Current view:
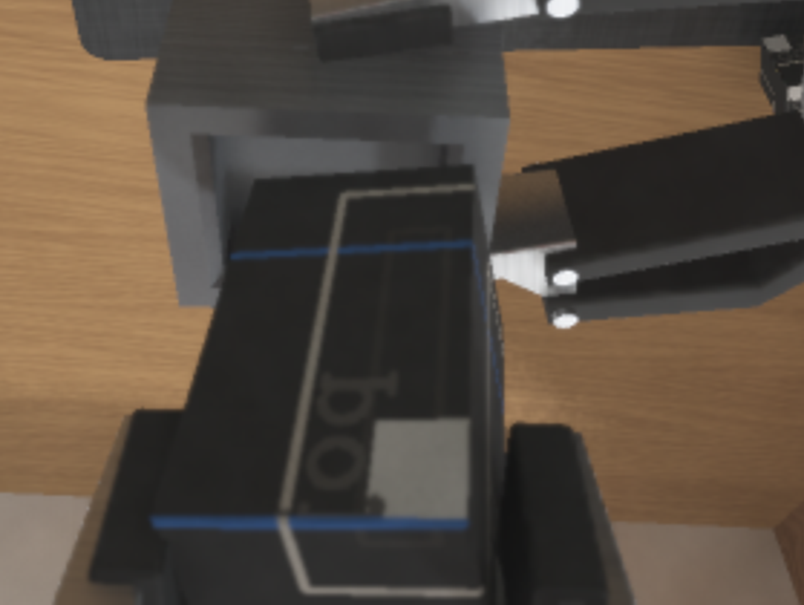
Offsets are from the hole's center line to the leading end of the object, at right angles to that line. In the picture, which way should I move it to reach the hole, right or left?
left

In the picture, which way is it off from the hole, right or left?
right

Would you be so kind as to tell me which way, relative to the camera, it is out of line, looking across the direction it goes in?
Toward the camera

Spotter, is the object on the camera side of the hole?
Yes

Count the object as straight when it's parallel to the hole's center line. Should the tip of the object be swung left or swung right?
It should be swung left.

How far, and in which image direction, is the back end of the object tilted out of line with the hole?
5° to the left

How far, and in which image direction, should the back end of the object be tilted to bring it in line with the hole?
5° to the right

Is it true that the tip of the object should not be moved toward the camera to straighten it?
No

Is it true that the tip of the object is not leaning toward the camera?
Yes

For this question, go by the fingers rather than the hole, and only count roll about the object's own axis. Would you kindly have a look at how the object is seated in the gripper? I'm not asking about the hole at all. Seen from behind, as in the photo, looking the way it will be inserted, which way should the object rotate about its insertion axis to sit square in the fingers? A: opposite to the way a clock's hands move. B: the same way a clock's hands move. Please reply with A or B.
B

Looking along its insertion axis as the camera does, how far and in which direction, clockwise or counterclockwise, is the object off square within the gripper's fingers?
It's 12° counterclockwise off square in the fingers.

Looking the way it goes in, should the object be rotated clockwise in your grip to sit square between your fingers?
Yes

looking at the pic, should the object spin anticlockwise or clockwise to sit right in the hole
clockwise

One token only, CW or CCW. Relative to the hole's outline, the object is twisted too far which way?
CCW

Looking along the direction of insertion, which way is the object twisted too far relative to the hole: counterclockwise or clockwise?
counterclockwise
